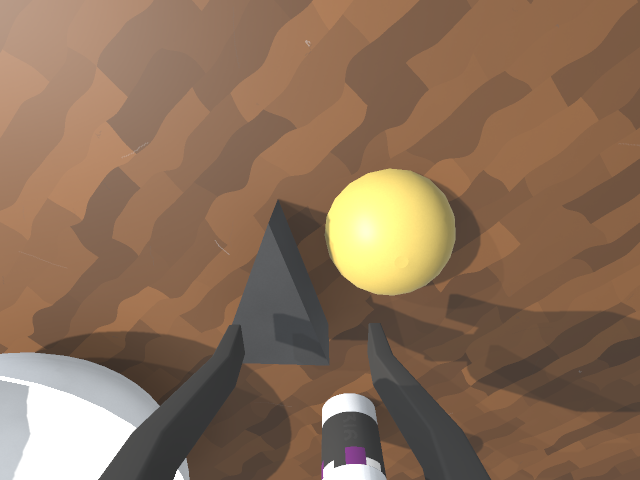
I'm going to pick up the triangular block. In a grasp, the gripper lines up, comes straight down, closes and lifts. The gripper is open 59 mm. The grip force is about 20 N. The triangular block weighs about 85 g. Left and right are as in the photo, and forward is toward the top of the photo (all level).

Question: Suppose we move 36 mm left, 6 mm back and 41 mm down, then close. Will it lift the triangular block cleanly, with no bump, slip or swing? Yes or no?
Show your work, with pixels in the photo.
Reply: Open fingertips: (199, 298) and (298, 296)
Their height above the table: 10 mm
Way in: a finger hits the triangular block at (297, 337).
Answer: No
